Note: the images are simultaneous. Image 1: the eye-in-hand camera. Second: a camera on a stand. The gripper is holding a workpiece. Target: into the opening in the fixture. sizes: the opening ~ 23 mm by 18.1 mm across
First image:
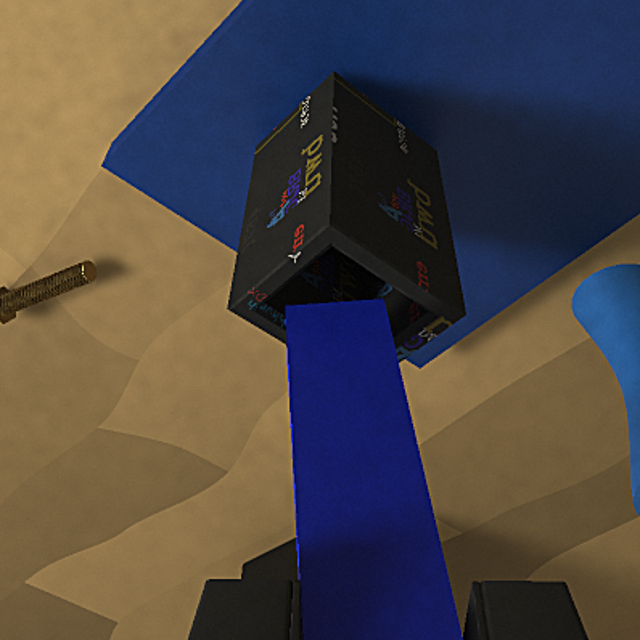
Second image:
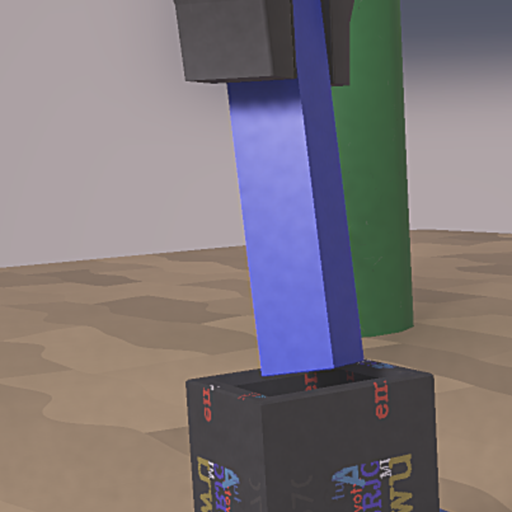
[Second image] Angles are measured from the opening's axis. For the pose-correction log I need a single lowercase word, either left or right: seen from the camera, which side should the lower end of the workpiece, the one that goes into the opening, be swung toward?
left
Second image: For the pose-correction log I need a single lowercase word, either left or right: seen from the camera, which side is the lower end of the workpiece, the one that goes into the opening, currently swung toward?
right
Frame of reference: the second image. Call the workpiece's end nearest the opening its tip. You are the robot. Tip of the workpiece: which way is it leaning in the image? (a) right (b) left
a
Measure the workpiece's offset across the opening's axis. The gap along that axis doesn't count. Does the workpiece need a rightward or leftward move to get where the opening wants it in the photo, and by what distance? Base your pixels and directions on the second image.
Leftward, 1.2 mm
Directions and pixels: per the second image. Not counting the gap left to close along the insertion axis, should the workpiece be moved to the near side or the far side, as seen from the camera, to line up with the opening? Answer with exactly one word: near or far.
far
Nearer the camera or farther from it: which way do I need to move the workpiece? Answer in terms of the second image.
Farther from it.
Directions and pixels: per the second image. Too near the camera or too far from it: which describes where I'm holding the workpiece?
Too near the camera.
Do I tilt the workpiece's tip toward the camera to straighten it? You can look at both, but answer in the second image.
No.
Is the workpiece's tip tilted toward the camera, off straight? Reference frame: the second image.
Yes.
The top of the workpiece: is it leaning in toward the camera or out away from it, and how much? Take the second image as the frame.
Out away from the camera, 8 degrees
